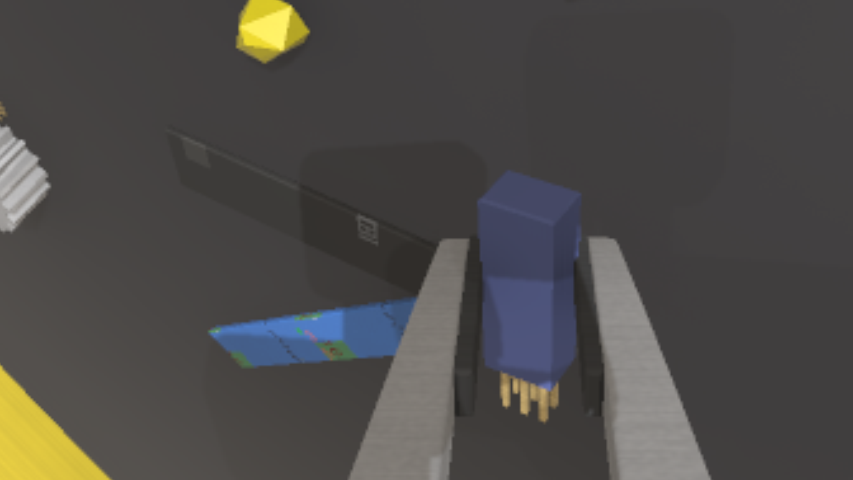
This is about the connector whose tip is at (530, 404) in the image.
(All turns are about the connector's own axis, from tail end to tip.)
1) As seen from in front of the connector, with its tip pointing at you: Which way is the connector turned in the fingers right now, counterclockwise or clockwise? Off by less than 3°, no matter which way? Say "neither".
counterclockwise
